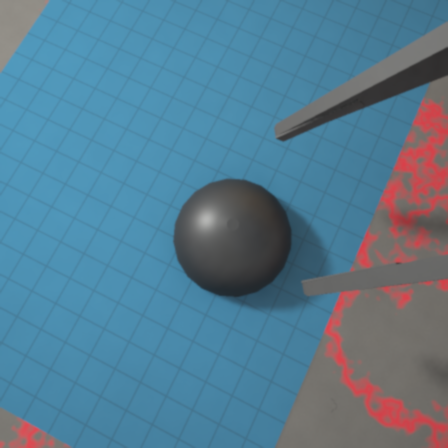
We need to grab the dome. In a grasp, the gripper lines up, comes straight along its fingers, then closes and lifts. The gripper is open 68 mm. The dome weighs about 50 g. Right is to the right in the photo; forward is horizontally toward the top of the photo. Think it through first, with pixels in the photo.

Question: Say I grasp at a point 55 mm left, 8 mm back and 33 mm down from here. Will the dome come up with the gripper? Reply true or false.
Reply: Open fingertips: [172, 179] and [187, 303]
Their height above the table: 19 mm
Way in: clear.
The fingers overlap it by 26 mm from their tips.
They meet a corner or a slope.
That's too steep for friction to hold.
Answer: false
